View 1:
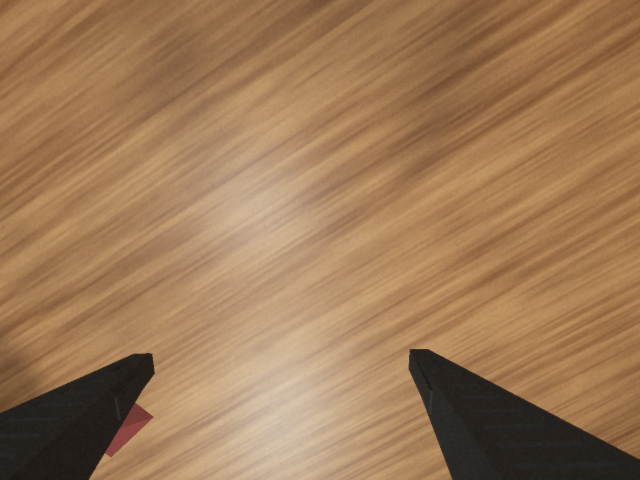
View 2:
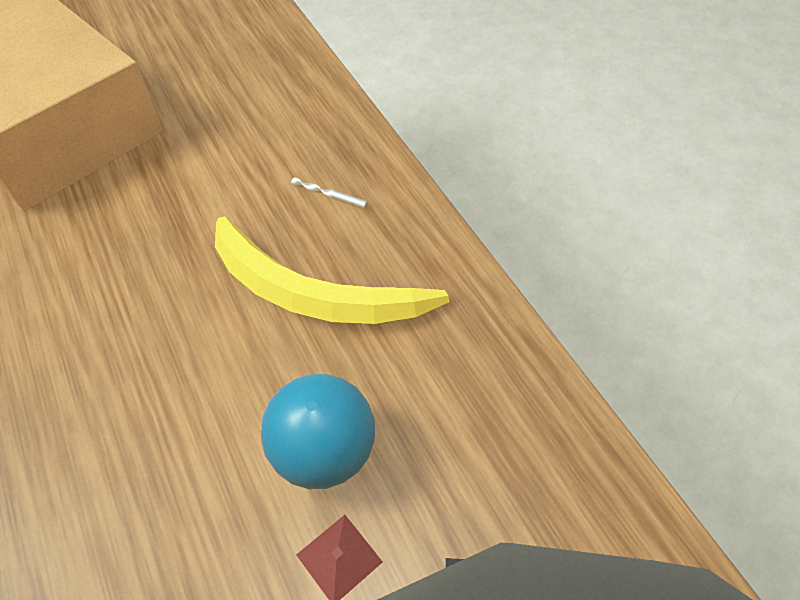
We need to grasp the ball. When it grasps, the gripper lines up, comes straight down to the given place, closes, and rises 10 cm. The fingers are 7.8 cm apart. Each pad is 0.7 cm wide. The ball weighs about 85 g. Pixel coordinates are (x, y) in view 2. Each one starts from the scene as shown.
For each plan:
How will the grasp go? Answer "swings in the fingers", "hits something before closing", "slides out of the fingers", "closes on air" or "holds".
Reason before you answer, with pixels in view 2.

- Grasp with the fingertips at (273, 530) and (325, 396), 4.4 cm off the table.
Way in: a finger hits the ball at (319, 382).
Answer: hits something before closing

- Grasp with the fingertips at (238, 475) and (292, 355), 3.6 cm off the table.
Way in: clear.
The fingers overlap it by 1.2 cm from their tips.
They meet a corner or a slope.
That's too steep for friction to hold.
Answer: slides out of the fingers
